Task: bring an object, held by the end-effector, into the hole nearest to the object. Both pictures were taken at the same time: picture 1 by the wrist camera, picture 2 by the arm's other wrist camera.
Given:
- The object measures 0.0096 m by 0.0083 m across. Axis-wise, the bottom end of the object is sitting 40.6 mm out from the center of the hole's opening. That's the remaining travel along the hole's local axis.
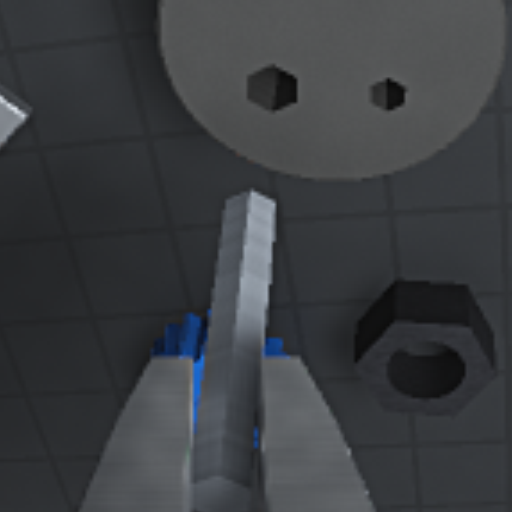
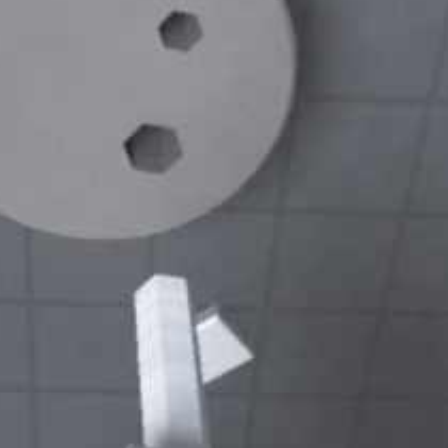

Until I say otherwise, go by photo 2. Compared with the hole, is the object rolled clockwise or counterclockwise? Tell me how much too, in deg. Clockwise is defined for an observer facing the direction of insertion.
clockwise, 1°

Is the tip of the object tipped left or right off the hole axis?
left

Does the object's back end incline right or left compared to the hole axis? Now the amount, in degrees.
right, 2°

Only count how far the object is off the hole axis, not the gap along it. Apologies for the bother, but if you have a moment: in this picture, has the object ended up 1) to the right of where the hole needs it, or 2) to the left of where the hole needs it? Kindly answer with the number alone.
1

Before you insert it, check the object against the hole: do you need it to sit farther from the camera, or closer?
Closer

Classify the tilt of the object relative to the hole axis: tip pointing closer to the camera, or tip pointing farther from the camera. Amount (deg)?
farther, 1°

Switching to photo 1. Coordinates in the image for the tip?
(250, 212)

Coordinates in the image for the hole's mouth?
(272, 88)

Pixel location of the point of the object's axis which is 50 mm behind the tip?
(226, 427)

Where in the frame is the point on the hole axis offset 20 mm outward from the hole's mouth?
(263, 142)

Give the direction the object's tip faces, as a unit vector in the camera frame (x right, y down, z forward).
[0.08, -0.72, 0.69]

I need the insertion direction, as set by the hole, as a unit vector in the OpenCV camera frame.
[0.11, -0.70, 0.71]

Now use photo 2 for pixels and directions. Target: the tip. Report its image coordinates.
(164, 297)

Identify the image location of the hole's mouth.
(153, 149)

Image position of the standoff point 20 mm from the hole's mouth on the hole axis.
(155, 216)

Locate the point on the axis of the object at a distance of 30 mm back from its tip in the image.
(176, 428)

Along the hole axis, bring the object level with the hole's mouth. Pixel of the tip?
(160, 153)

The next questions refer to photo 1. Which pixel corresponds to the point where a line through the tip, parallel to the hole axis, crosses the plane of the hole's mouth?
(269, 94)
